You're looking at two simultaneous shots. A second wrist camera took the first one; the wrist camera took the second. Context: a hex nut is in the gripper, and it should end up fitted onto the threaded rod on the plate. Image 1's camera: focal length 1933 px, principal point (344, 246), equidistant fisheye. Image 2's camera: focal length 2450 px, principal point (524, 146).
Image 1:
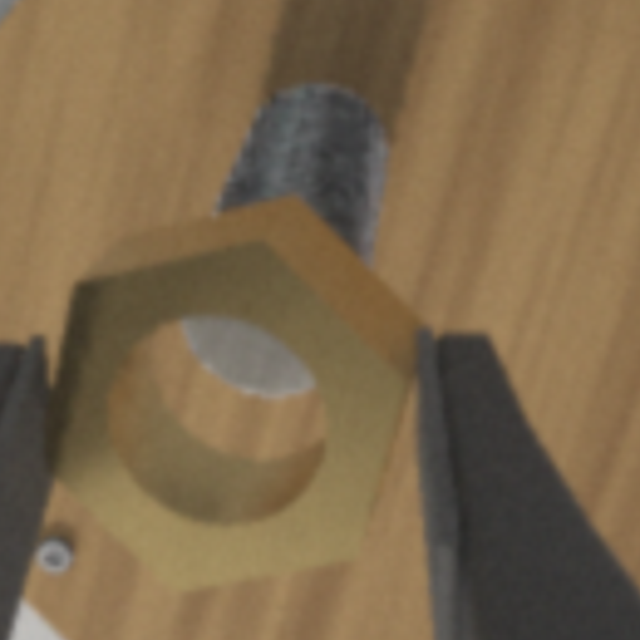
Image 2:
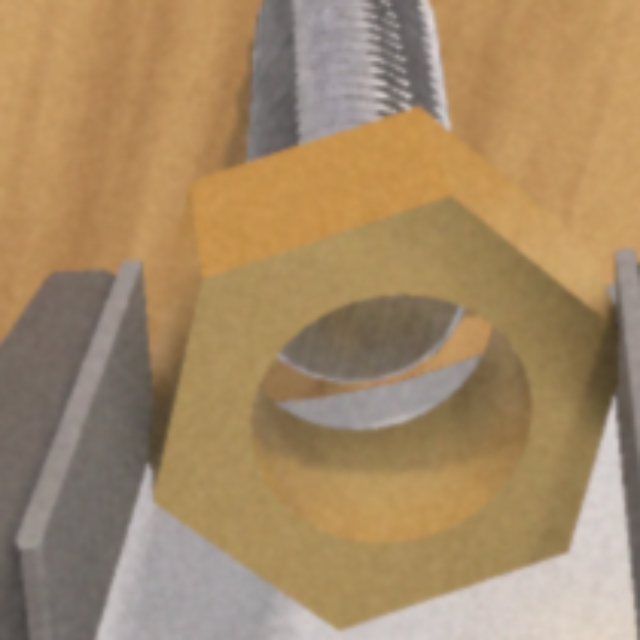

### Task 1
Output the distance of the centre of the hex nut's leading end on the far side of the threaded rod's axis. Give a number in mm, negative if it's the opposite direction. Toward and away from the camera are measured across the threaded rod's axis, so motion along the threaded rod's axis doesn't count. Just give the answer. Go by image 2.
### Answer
-1
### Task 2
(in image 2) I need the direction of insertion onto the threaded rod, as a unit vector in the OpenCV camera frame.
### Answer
[-0.08, -0.36, 0.93]
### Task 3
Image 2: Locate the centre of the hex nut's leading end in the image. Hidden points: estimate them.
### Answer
(365, 315)
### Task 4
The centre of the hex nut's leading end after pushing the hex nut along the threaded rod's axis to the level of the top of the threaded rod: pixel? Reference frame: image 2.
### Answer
(363, 264)
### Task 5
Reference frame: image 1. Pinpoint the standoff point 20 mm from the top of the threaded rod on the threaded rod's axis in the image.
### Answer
(243, 405)
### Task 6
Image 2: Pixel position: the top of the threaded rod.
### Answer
(354, 283)
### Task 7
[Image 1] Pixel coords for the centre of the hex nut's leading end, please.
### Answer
(253, 363)
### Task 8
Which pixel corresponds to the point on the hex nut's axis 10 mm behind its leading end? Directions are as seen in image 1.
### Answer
(226, 406)
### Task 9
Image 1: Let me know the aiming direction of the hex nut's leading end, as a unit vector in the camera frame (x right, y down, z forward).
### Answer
[0.16, -0.27, 0.95]
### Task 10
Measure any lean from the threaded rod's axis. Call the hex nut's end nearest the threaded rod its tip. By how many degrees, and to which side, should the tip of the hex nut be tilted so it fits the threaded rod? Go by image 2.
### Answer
6° to the right
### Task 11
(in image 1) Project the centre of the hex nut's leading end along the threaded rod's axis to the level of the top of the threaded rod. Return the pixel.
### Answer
(263, 329)
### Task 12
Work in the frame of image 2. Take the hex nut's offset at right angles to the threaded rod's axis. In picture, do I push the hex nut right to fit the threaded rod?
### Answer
No
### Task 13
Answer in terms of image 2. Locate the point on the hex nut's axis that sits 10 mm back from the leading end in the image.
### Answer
(385, 391)
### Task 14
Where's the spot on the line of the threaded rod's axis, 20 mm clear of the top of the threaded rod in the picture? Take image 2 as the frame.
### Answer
(359, 423)
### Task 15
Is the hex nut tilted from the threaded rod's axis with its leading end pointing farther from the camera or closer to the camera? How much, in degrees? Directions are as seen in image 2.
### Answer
closer, 2 degrees
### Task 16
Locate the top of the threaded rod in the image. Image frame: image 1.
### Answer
(270, 313)
